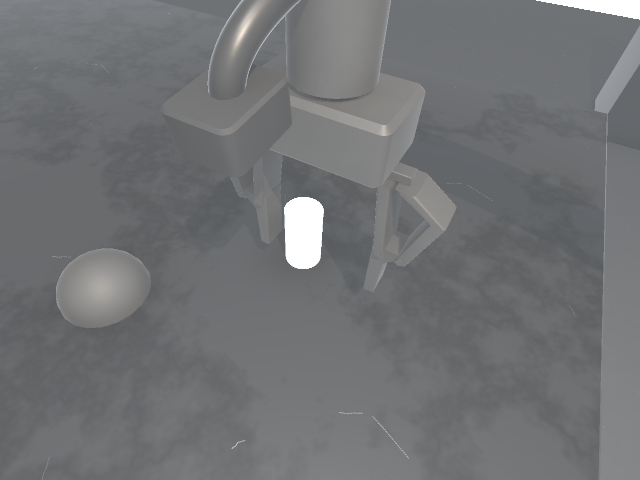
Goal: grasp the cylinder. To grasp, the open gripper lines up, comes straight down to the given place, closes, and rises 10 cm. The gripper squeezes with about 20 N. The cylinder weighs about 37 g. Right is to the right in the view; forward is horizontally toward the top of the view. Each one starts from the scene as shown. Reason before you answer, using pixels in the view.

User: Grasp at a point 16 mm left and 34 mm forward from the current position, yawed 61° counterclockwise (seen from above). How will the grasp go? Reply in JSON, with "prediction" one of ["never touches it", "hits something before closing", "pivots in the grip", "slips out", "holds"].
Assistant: Open fingertips: (257, 244) and (342, 208)
Their height above the table: 30 mm
Way in: clear.
The fingers overlap it by 25 mm from their tips.
Width at the pads: 30 mm
Once gripped, the pads press on it head-on.
Weight: about 37 g
Center of mass: (303, 234), 8 mm horizontally from the middle of where it's gripped
The pads can hold that.
Answer: {"prediction": "holds"}

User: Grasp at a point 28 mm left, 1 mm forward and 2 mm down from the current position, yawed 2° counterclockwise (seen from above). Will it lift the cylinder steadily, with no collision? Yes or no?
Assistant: Open fingertips: (240, 238) and (331, 277)
Their height above the table: 28 mm
Way in: clear.
Between the pads: nothing. They close 4 mm to the side of it.
Answer: No
